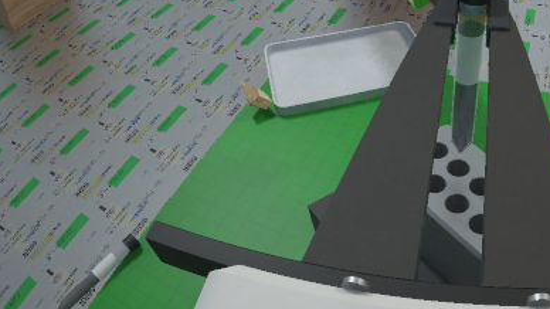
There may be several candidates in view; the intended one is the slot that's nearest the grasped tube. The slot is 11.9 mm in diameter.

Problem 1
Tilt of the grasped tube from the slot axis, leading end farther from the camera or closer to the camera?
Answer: farther
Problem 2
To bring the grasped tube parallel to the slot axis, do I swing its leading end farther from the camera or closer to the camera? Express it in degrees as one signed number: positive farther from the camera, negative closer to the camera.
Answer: -3.7
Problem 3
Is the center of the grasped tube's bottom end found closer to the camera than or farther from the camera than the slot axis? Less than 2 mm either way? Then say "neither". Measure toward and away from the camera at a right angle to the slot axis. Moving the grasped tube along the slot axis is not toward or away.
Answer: neither
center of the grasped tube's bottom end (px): (460, 151)
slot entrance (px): (458, 167)
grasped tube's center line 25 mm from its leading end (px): (463, 118)
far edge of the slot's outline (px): (459, 159)
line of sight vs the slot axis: 40.2°
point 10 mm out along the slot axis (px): (459, 155)
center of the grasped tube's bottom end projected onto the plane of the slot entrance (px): (459, 166)
